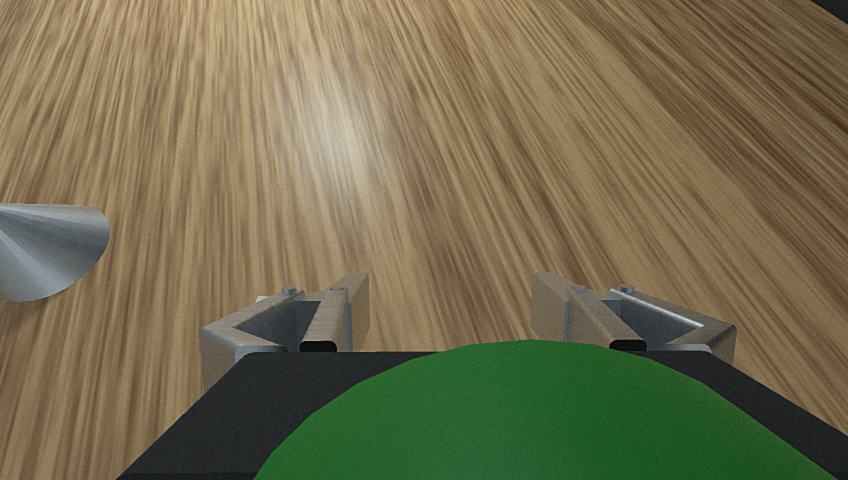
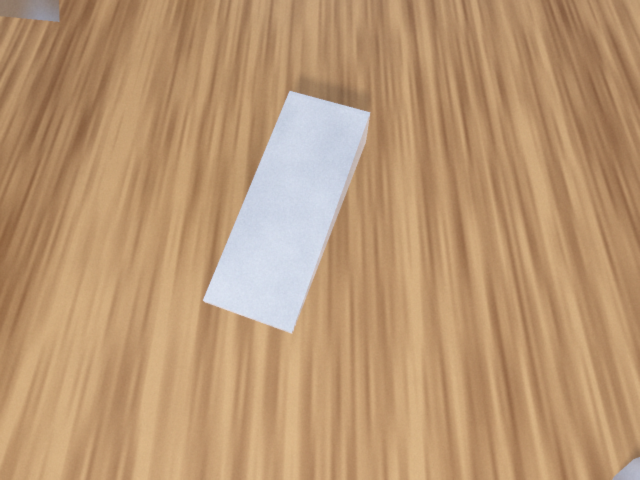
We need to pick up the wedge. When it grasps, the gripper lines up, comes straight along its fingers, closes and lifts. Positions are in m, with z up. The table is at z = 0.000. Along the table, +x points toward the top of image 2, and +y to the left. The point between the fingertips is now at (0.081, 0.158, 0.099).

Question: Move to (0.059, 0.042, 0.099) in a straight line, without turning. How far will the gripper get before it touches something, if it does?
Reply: All the way
